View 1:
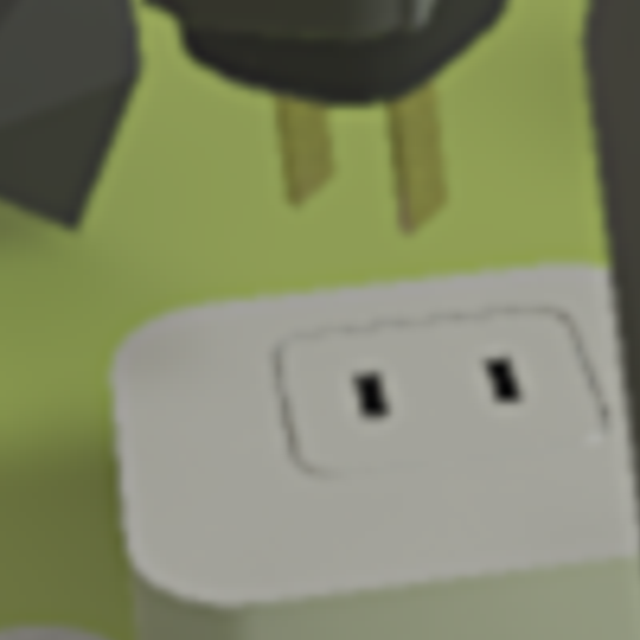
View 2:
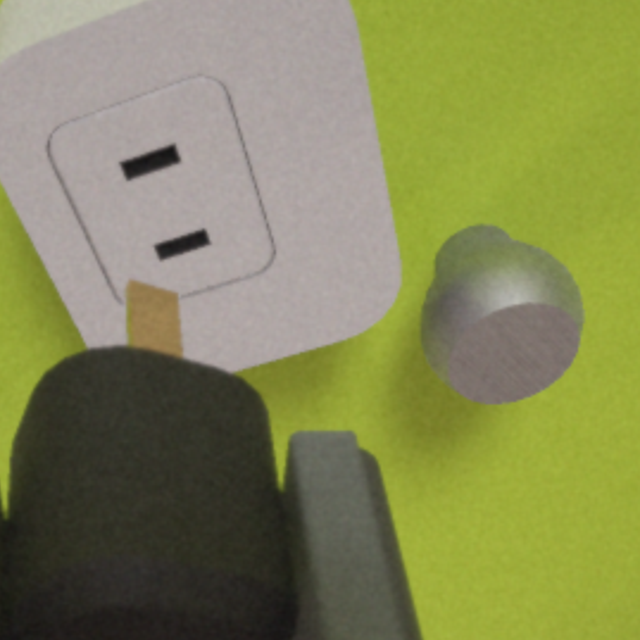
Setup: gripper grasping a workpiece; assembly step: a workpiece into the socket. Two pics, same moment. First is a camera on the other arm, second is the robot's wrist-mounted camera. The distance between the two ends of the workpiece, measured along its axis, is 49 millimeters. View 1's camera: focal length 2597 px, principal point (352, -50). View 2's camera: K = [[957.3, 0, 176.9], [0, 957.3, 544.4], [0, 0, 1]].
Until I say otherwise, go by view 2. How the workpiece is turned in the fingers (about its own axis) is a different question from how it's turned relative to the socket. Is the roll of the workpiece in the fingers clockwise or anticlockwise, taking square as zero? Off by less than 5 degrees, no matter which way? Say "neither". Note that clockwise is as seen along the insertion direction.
Clockwise
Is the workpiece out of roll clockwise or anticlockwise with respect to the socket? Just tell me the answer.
Clockwise
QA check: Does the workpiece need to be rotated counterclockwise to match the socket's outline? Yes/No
Yes
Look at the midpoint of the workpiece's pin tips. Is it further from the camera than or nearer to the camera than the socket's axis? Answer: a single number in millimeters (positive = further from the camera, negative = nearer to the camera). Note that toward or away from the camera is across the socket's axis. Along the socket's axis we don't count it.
6.8
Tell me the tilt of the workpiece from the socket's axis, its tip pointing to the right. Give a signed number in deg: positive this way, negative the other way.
-1
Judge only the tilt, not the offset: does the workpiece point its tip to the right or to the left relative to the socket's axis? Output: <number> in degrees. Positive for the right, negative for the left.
-1
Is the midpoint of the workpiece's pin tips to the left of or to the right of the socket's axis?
Left
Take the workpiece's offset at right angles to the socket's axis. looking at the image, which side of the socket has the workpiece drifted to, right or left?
left
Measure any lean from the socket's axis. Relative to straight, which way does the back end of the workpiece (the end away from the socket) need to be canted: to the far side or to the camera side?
Camera side
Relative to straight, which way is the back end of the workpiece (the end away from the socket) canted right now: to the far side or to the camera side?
Far side
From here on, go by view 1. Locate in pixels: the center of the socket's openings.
(437, 387)
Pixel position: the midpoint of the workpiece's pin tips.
(367, 206)
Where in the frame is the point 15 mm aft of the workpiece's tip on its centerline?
(350, 66)
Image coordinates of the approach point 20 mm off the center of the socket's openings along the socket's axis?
(429, 205)
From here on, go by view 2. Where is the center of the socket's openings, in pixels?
(167, 205)
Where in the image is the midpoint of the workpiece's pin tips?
(133, 326)
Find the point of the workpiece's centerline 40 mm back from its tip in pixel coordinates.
(144, 589)
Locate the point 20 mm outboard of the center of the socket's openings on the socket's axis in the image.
(172, 296)
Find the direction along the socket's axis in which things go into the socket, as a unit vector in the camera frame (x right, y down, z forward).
[-0.04, -0.77, 0.64]
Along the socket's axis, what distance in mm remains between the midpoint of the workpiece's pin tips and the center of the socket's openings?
16.5 mm
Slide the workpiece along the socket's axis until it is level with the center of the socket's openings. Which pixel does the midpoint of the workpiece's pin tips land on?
(132, 251)
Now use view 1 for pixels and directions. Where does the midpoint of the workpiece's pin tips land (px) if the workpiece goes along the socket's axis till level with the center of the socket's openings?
(375, 353)
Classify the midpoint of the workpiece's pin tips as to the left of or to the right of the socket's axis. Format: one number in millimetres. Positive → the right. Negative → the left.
-5.8
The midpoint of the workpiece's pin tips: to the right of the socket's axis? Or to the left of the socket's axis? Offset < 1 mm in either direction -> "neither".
Left
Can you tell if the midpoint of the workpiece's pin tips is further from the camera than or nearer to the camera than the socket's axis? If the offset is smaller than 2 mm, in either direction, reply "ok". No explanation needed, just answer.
Further
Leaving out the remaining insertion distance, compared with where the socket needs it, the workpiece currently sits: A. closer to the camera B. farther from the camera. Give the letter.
B
